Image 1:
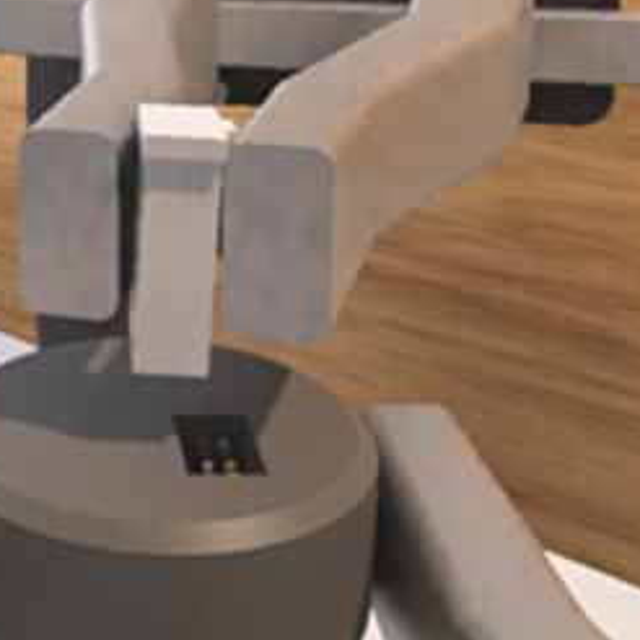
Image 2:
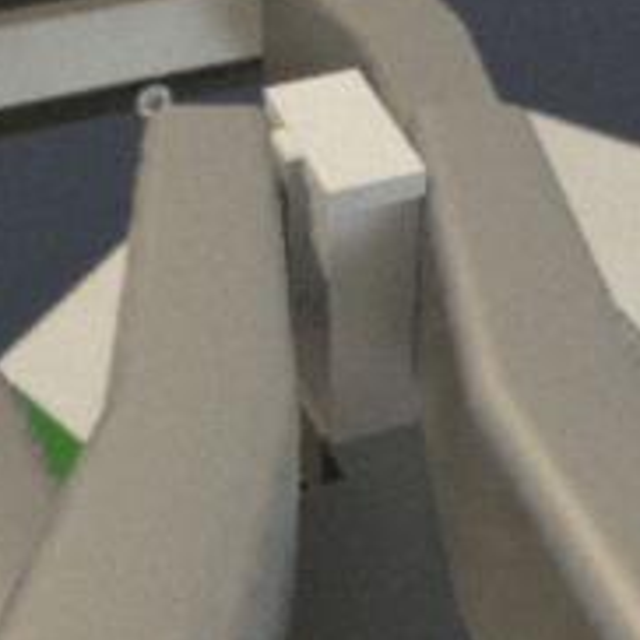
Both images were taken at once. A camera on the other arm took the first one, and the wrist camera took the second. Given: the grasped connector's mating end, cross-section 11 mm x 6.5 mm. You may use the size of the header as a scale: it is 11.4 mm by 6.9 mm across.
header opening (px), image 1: [217, 443]
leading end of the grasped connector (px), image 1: [166, 352]
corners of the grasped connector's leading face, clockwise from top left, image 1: [129, 328], [197, 332], [207, 379], [132, 374]
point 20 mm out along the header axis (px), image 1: [223, 226]
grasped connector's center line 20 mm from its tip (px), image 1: [180, 138]
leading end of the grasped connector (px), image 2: [347, 381]
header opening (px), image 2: [271, 436]
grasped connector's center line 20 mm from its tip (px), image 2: [343, 147]
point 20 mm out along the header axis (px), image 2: [274, 207]
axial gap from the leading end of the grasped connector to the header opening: 6.8 mm
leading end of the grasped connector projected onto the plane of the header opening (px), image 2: [345, 458]
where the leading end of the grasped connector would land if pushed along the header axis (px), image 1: [165, 422]

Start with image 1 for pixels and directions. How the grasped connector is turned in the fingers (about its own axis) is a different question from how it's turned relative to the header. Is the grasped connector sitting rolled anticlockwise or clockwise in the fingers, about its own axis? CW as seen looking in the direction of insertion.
anticlockwise

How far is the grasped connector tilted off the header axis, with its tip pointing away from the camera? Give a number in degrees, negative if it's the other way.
-1

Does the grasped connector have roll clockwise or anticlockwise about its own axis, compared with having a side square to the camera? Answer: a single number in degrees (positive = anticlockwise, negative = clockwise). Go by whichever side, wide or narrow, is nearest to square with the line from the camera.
+4

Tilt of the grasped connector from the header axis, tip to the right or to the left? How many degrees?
left, 3°

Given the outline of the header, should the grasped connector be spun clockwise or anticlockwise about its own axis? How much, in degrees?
anticlockwise, 3°

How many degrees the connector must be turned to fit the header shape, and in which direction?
3° counterclockwise

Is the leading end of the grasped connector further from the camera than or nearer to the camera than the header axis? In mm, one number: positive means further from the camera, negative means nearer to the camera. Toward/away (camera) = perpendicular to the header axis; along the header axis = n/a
+3.3

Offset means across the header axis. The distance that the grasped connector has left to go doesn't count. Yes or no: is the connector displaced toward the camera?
No

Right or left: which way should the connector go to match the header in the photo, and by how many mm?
Right, 4.8 mm

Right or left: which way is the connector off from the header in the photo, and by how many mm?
Left, 4.8 mm
